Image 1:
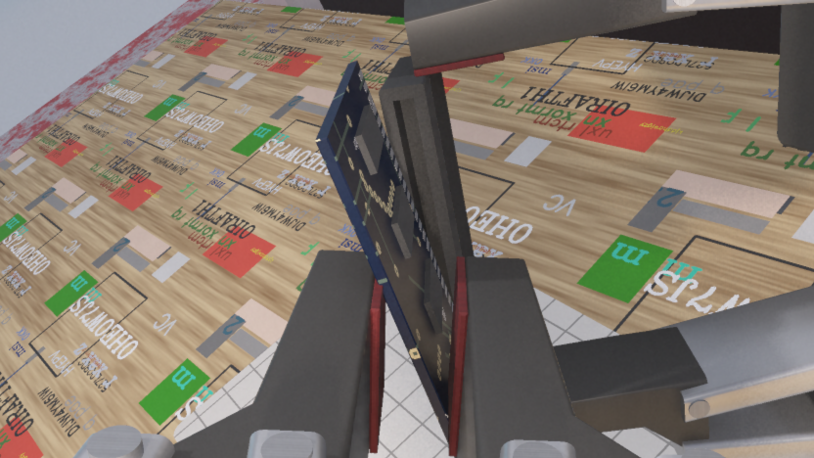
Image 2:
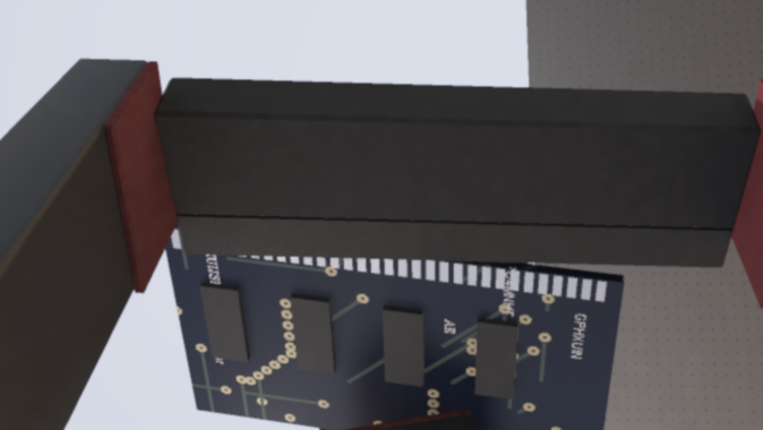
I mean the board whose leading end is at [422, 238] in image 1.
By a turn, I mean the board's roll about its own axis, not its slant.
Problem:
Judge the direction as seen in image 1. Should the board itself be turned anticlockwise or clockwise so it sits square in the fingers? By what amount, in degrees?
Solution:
22° clockwise

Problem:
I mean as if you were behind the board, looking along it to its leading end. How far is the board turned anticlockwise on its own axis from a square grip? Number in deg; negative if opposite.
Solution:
22

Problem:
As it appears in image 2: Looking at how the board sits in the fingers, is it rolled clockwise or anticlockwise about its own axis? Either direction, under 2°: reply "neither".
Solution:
Clockwise

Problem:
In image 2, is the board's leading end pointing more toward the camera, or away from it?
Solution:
Toward
